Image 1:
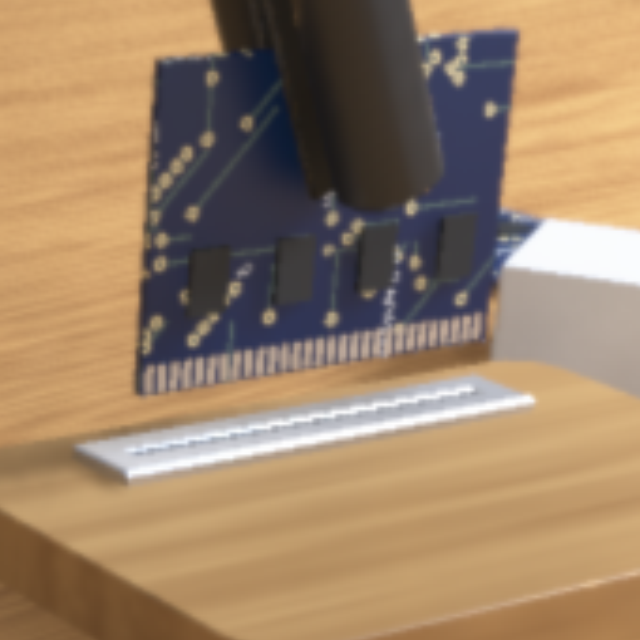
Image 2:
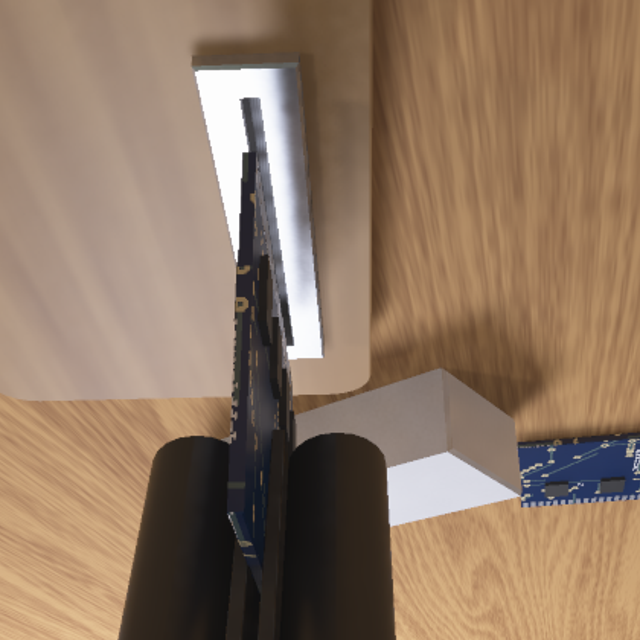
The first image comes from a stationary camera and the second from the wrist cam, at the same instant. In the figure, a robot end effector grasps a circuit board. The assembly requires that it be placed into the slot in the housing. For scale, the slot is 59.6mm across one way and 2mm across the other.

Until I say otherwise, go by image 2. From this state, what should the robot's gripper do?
It's lined up and straight, so push it straight in.

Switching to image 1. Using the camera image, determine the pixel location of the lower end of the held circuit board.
(316, 366)

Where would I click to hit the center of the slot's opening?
(312, 420)

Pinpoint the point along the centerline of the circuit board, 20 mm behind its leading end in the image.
(329, 219)

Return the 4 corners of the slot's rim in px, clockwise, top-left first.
(131, 449), (469, 389), (479, 392), (140, 454)

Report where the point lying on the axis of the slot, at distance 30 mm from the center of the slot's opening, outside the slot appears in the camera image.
(331, 200)

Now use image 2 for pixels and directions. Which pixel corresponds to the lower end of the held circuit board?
(272, 289)

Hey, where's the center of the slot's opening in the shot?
(272, 245)

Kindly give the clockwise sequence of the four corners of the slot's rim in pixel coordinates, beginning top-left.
(242, 103), (258, 102), (293, 343), (281, 344)

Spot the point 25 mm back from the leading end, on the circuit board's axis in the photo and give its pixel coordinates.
(268, 455)

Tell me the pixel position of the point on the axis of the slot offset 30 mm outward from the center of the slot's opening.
(268, 437)

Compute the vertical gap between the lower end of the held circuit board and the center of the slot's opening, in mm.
7.5 mm

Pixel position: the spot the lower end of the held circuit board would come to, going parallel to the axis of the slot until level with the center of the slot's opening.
(273, 245)

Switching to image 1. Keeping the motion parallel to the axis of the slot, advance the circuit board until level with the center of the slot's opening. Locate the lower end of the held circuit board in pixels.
(311, 419)
